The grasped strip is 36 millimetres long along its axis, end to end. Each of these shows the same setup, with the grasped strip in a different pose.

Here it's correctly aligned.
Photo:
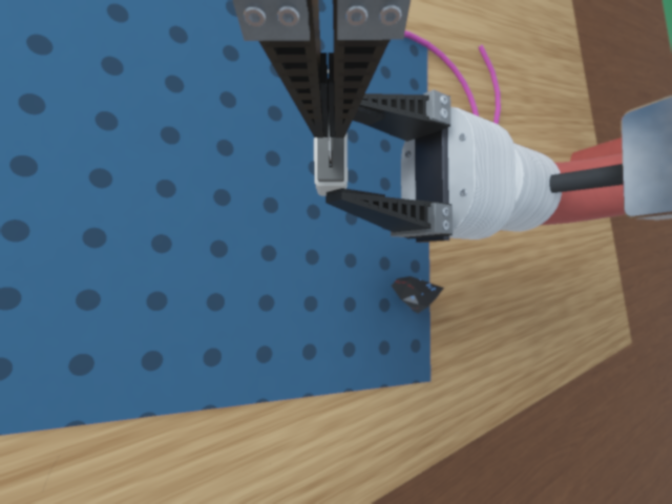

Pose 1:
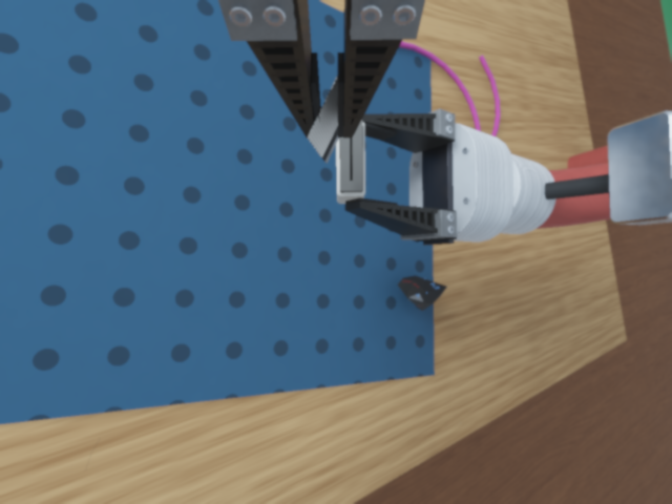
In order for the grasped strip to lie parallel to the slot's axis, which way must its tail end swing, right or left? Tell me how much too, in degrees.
right, 9.5°

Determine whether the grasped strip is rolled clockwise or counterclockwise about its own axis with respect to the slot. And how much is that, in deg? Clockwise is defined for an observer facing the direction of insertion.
clockwise, 27.0°

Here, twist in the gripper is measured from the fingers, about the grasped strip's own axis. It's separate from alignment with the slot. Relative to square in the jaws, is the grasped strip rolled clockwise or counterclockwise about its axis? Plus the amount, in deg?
clockwise, 27.0°
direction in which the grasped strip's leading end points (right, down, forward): [0.17, 0.04, 0.98]

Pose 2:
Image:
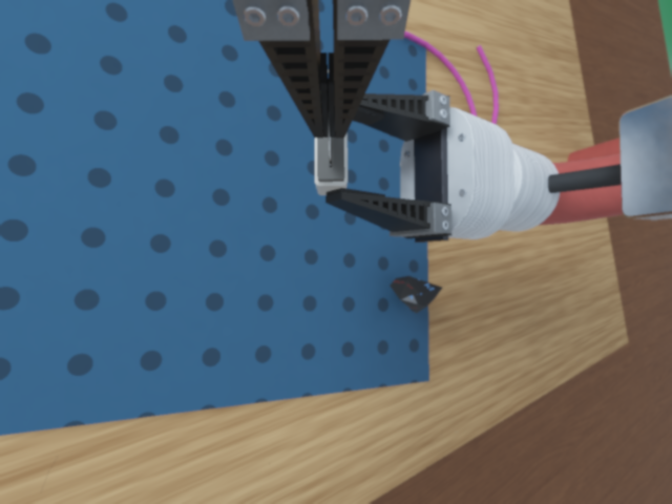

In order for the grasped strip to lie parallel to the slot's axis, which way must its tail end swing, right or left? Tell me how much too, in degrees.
right, 0.4°

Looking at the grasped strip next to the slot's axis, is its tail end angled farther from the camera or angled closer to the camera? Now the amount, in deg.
0.0°

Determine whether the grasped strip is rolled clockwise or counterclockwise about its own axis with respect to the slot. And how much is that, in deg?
0.0°

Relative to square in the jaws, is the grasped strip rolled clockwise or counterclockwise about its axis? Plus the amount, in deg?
0.0°
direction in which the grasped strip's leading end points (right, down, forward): [0.01, 0.04, 1.00]

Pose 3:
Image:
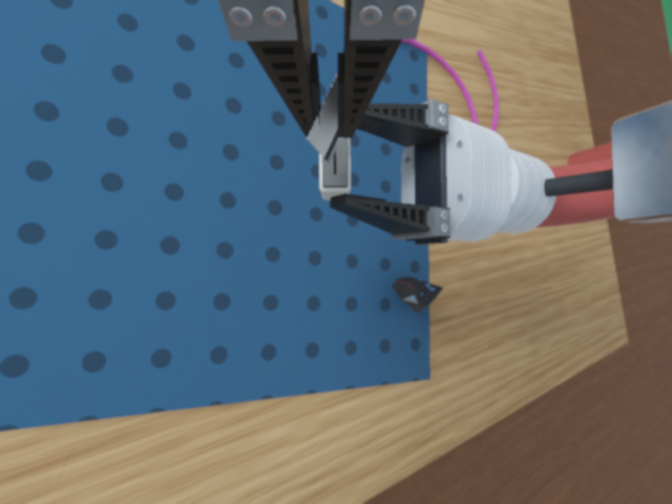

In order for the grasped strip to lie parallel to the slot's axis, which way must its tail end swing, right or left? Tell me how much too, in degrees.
right, 11.6°

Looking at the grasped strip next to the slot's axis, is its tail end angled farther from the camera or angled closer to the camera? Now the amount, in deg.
closer, 0.2°

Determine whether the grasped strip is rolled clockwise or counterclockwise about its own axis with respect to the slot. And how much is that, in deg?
clockwise, 26.4°

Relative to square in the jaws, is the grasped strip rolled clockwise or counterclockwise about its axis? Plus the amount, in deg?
clockwise, 26.3°
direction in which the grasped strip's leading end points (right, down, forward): [0.21, 0.03, 0.98]

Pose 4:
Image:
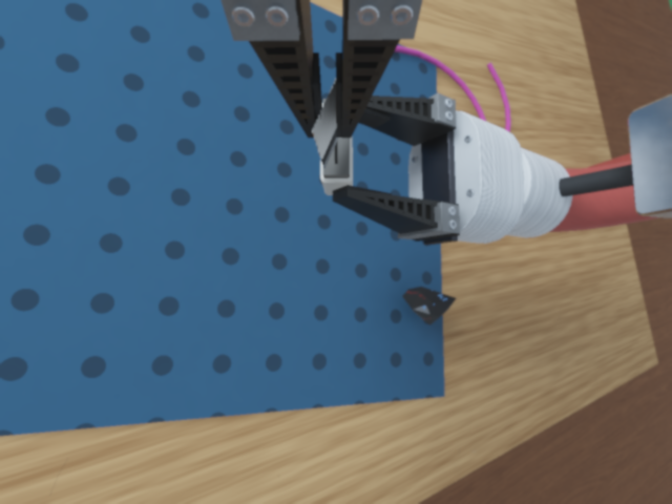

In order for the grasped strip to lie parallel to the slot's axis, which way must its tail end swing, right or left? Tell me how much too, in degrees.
right, 2.3°

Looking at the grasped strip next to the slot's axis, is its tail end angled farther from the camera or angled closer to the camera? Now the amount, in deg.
farther, 4.8°

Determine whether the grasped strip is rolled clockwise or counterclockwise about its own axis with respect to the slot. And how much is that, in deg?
clockwise, 22.9°

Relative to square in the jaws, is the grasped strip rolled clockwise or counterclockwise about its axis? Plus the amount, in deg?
clockwise, 23.2°
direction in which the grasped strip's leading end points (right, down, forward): [0.10, 0.18, 0.98]

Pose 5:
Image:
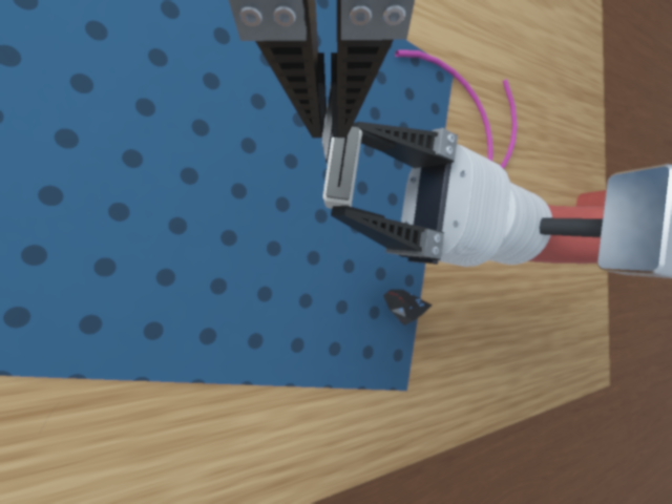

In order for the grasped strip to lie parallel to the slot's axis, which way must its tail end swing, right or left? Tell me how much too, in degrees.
right, 0.8°

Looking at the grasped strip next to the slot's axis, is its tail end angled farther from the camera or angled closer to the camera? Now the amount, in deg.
0.0°

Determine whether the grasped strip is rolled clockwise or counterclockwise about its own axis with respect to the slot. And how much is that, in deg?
counterclockwise, 0.3°

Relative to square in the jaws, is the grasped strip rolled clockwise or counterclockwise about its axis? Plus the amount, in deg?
clockwise, 8.4°
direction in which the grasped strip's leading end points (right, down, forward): [0.03, 0.04, 1.00]

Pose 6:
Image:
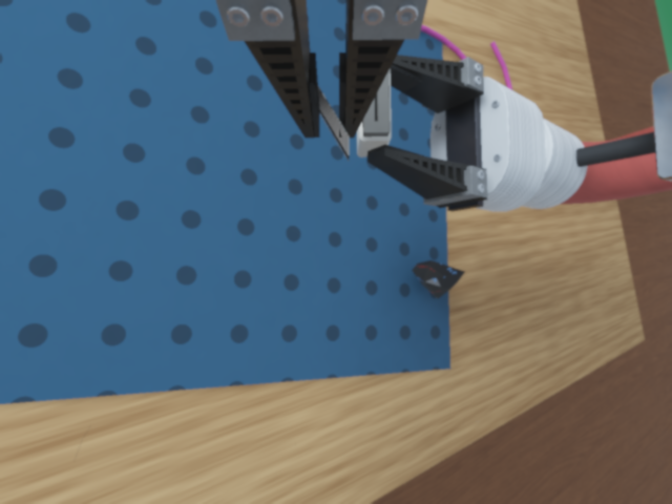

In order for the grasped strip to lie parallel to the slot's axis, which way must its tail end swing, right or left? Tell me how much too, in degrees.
right, 1.3°

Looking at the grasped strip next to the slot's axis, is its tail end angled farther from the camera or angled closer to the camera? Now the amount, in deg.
closer, 2.9°

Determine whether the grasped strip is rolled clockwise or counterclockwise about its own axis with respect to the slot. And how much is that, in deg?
counterclockwise, 30.4°

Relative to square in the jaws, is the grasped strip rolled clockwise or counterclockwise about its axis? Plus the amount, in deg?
counterclockwise, 30.4°
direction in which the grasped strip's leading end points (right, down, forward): [0.04, 0.02, 1.00]

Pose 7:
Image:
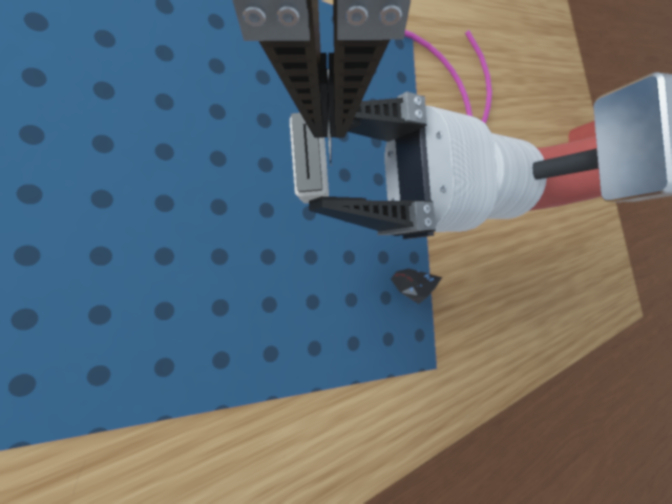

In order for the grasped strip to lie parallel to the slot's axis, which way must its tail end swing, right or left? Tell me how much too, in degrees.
left, 2.2°

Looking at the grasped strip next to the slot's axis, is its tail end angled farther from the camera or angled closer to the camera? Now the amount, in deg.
farther, 0.8°

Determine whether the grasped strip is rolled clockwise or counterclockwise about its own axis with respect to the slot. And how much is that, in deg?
clockwise, 3.7°

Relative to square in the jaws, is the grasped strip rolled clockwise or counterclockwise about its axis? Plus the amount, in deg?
counterclockwise, 0.4°
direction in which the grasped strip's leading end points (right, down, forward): [0.01, 0.04, 1.00]
